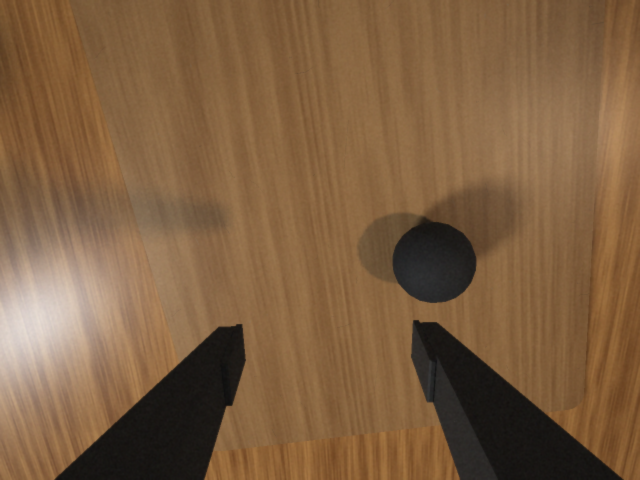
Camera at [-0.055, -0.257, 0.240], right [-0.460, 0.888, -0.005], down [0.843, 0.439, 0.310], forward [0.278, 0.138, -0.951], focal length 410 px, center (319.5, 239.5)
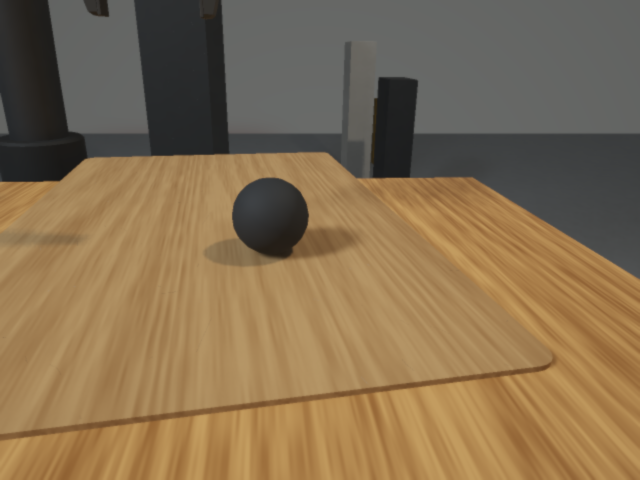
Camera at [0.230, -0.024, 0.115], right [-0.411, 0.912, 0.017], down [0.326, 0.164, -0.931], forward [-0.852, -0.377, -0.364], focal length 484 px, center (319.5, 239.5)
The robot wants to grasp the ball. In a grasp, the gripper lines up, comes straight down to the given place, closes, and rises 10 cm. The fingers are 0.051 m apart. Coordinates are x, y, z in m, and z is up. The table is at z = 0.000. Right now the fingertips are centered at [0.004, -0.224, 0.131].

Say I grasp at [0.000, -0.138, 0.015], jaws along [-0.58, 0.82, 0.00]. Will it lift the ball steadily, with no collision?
No.
